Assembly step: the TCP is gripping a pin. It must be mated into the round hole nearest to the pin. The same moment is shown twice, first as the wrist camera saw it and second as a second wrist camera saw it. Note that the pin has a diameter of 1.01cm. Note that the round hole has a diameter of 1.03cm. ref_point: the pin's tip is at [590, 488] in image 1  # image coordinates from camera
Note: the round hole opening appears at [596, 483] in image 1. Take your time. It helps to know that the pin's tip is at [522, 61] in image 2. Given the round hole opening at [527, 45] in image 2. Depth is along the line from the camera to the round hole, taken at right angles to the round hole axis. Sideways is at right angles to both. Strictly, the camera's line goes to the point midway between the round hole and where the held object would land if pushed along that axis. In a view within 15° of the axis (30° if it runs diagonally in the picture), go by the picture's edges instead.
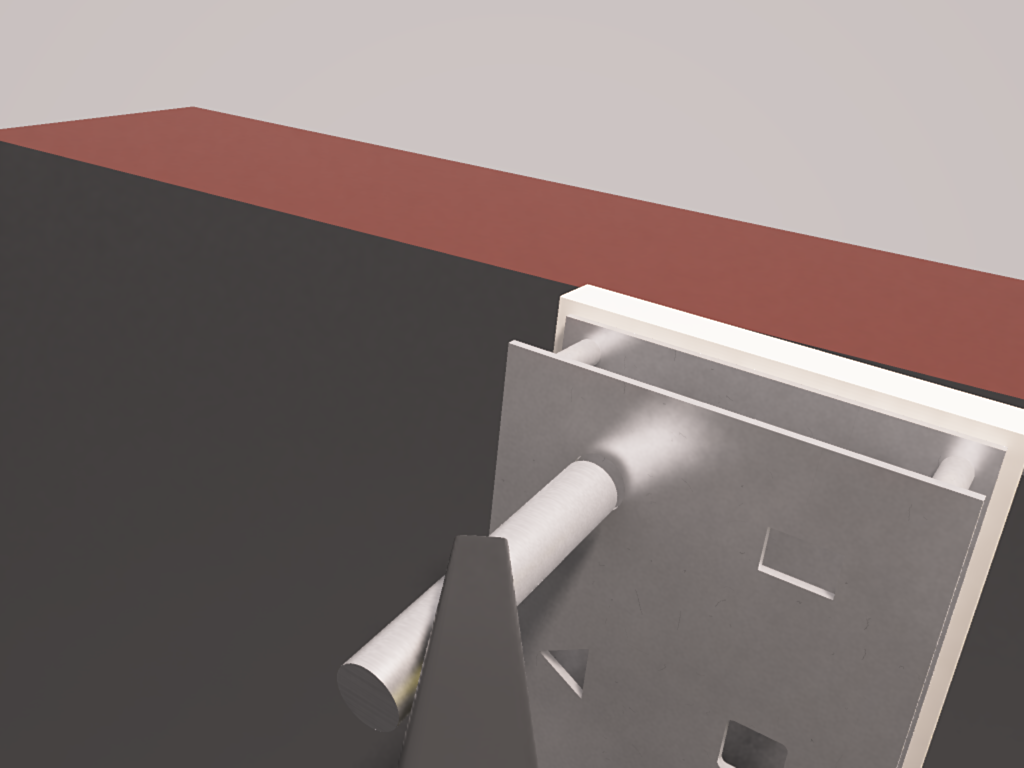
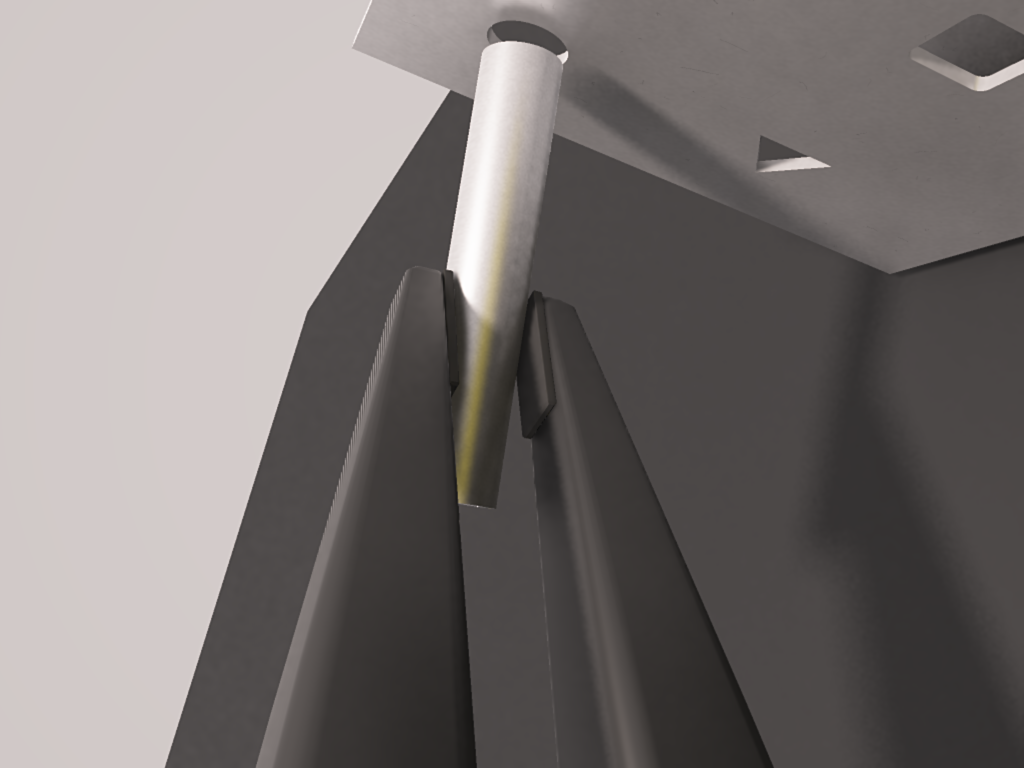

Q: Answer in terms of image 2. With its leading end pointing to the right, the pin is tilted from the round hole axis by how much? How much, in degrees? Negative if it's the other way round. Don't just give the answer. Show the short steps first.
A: Leading end at [522, 61]
30 mm back along its center line: [484, 298]
If it were straight, that would be at [455, 289]
The difference has a component of 30.6 px to the right
At about 8.53 px/mm, that's 30.6 / 8.53 = 3.6 mm
Its back end leans asin(3.6 / 30) = 7° that way, so its leading end points to the left
=> -7
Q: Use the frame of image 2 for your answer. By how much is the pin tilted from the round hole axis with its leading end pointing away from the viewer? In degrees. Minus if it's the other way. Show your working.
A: Leading end at [522, 61]
30 mm back along its center line: [484, 298]
If it were straight, that would be at [455, 289]
The difference has a component of 2.3 px away from the viewer
At about 2.18 px/mm, that's 2.3 / 2.18 = 1.1 mm
Its back end leans asin(1.1 / 30) = 2° that way, so its leading end points toward the viewer
=> -2
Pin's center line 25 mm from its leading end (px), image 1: [502, 570]
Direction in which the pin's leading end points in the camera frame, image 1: [0.56, -0.39, 0.73]
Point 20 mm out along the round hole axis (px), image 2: [483, 193]
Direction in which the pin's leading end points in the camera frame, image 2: [0.15, -0.98, 0.15]
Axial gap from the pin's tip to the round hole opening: 2.3 mm
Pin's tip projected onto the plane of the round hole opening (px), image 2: [527, 45]
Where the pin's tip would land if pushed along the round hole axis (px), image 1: [596, 483]
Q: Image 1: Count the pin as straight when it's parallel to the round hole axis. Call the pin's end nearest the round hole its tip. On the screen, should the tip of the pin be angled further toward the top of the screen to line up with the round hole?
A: No
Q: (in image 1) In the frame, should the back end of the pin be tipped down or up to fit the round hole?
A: up
